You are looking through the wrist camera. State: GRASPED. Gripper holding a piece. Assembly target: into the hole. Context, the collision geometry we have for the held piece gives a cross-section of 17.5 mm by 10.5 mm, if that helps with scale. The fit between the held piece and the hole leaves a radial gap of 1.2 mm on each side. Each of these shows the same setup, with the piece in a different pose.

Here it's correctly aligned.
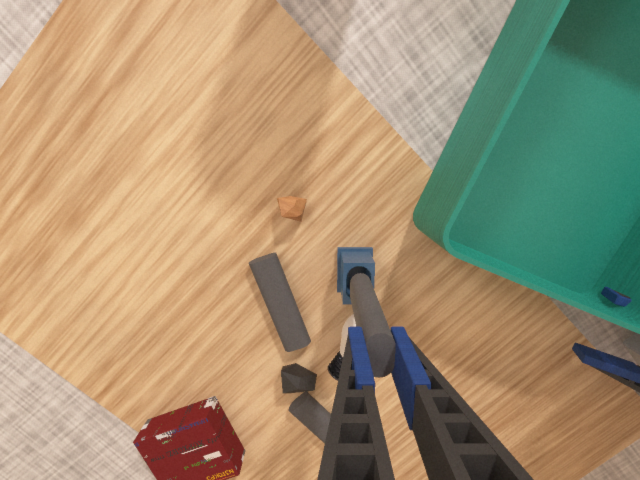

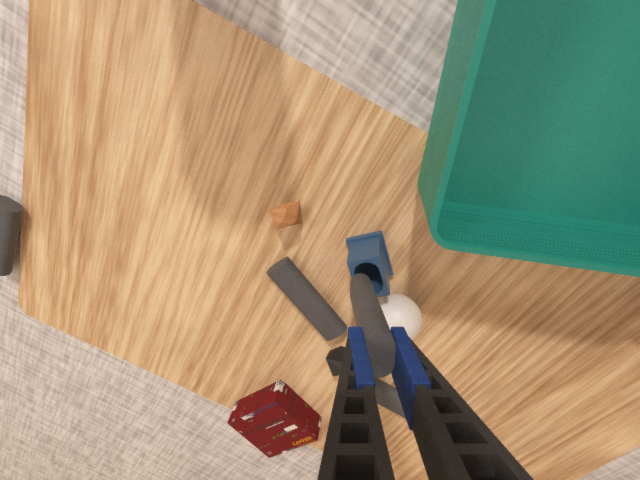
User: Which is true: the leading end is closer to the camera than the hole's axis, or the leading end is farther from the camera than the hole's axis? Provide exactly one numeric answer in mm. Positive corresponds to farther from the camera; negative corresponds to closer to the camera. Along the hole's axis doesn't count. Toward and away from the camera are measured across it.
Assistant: 4.9
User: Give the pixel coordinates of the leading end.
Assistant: [360, 289]
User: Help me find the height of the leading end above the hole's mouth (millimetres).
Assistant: 2.4

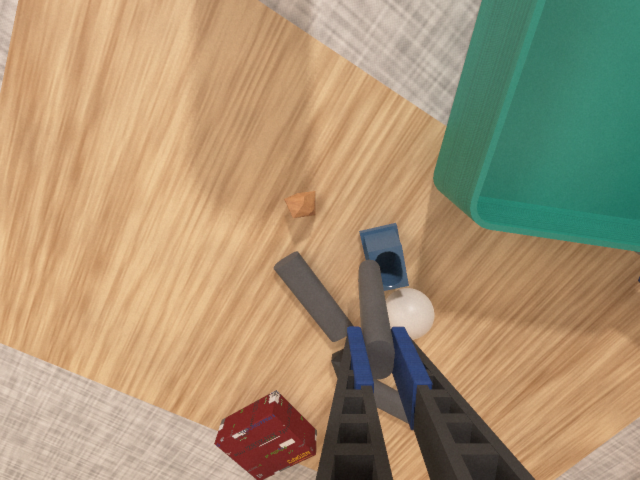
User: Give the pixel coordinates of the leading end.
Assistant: [368, 275]
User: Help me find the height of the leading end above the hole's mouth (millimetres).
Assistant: 1.1
